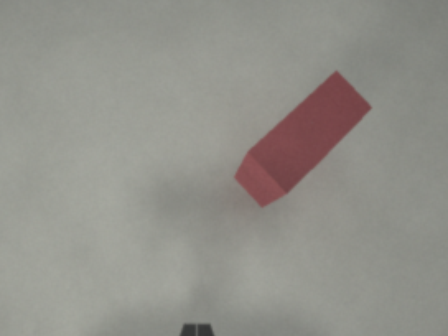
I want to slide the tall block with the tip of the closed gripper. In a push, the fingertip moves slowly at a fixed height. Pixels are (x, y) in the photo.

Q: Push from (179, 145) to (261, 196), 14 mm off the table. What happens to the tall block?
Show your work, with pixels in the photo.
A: In the photo, it goes mostly right.
The center of mass is at (296, 146). Projected to the push's height, it's at (288, 154).
The push's line passes below the center of mass.
Pushing right, below the center of mass, turns it counterclockwise.
Answer: It slides, and turns counterclockwise by about 30° (seen from above).
